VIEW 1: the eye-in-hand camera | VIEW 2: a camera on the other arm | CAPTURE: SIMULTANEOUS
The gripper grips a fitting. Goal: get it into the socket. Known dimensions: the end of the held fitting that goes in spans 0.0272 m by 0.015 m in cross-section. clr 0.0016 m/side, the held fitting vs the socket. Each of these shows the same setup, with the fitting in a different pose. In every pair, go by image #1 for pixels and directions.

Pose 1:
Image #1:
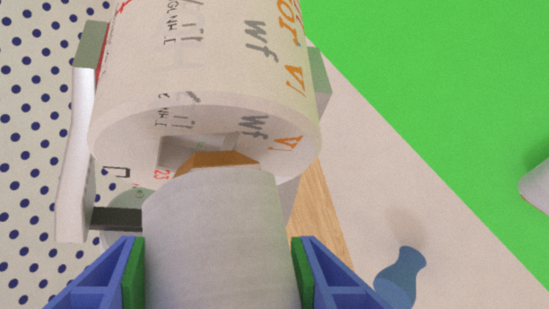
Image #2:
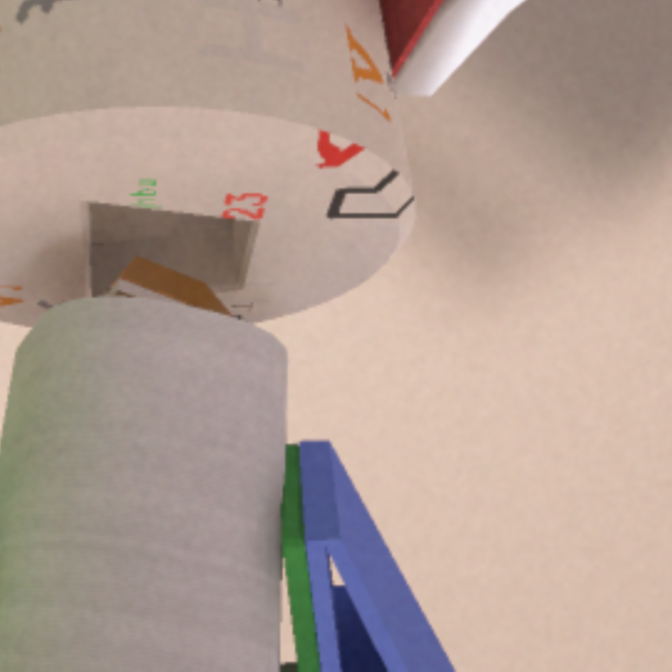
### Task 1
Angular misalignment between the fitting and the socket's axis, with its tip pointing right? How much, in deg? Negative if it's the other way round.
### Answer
-8
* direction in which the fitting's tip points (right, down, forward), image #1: [-0.13, -0.83, 0.54]
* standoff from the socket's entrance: 2 mm

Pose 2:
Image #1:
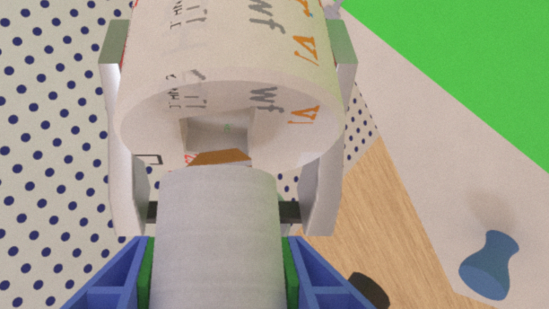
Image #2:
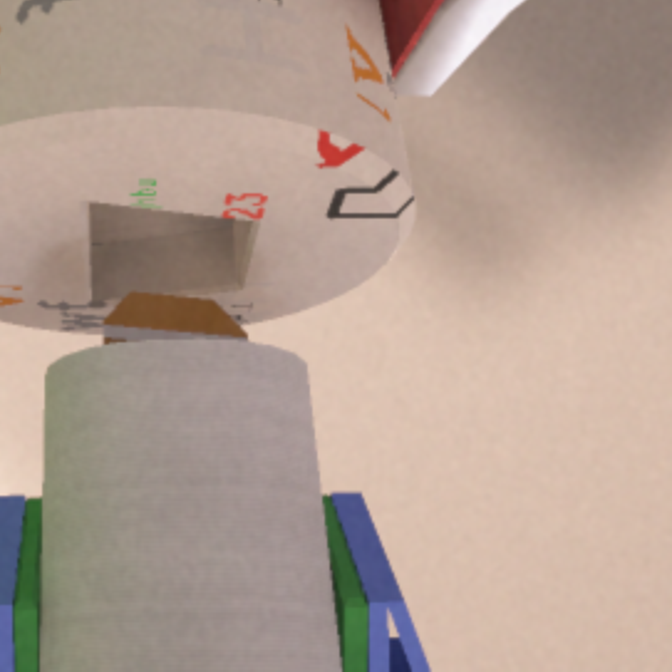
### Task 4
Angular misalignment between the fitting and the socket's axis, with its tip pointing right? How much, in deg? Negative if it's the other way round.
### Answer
0
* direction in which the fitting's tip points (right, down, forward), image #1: [0.00, -0.81, 0.59]
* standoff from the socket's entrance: 7 mm

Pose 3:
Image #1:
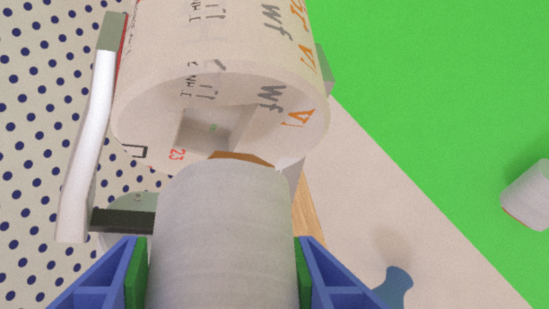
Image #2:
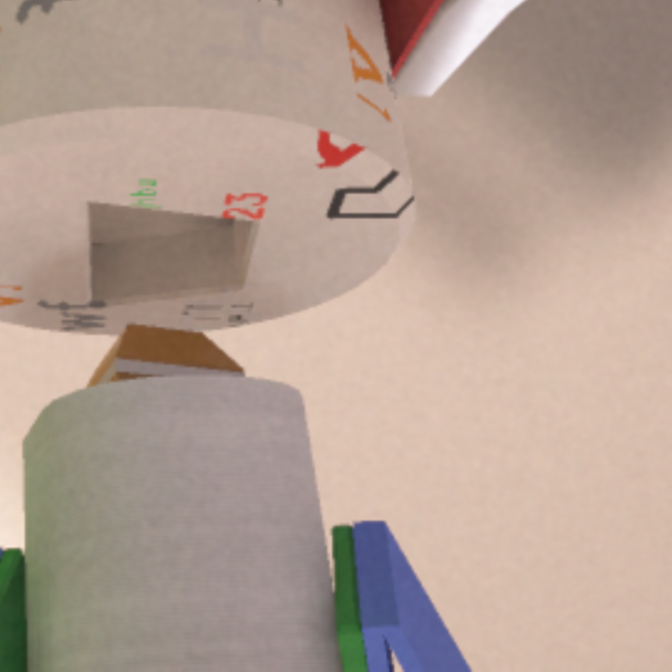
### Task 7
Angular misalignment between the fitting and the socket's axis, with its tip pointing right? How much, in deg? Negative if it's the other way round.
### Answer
+3
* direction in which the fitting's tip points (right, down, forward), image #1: [0.03, -0.75, 0.66]
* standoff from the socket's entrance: 10 mm

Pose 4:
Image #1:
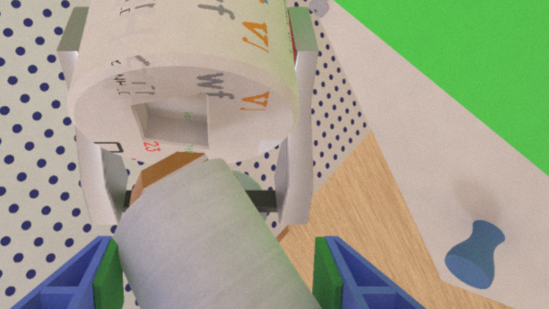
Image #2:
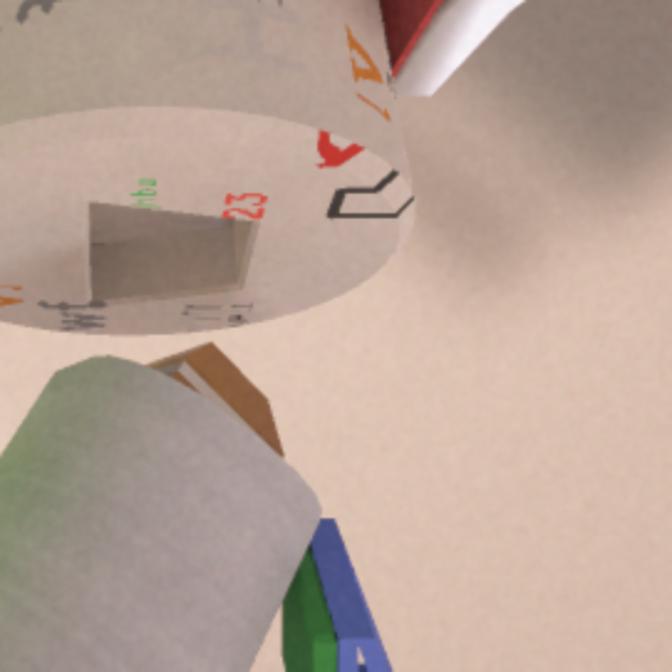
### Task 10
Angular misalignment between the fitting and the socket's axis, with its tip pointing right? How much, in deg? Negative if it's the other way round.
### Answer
-32
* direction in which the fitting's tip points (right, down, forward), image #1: [-0.53, -0.72, 0.44]
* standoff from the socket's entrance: 14 mm
